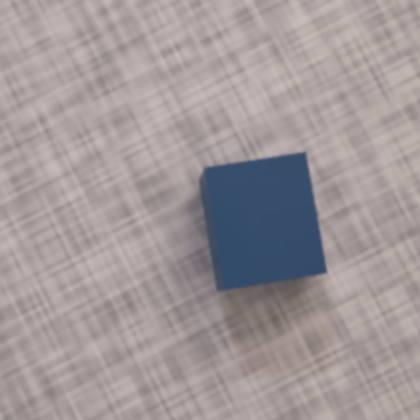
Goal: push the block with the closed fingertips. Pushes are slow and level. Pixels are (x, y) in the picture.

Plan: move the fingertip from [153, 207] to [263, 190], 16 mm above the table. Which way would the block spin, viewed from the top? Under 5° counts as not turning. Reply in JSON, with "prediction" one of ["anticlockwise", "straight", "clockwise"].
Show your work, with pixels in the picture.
In the picture, it goes mostly right.
The center of mass is at [259, 224].
The push's line passes above the center of mass.
Pushing right, above the center of mass, turns it clockwise.
Answer: {"prediction": "clockwise"}
